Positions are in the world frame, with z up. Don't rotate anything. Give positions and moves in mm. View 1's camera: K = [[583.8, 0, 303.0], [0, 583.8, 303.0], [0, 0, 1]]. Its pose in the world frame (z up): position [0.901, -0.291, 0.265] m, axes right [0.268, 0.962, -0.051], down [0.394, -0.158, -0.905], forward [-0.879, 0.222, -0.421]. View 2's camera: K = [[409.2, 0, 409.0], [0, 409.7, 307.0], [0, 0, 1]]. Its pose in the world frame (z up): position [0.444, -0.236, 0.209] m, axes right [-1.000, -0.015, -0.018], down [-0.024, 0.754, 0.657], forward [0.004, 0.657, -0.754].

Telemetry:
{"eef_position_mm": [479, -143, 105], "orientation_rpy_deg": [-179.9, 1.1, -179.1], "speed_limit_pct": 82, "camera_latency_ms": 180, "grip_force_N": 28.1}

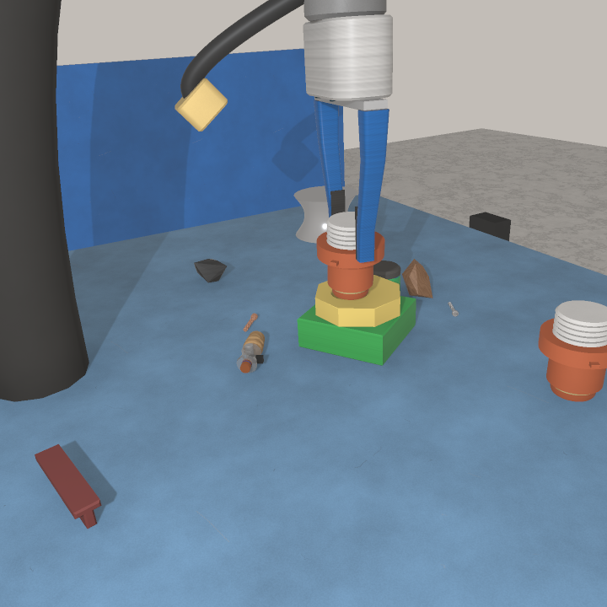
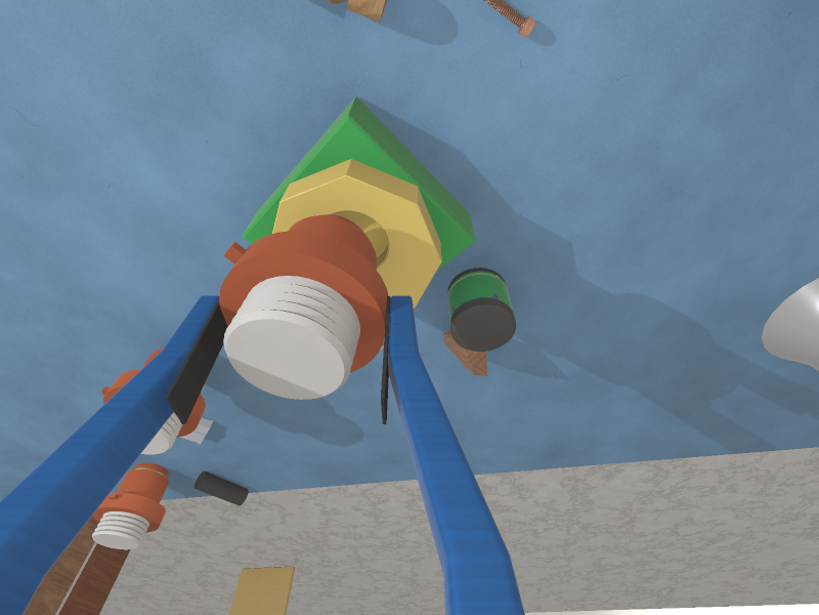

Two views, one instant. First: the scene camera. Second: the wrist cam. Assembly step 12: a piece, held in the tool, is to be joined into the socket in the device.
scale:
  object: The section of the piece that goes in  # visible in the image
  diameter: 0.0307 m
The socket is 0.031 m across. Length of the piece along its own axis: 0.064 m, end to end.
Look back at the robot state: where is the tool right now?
[479, -143, 105]
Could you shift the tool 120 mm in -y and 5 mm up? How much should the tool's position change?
[0, -120, 5]
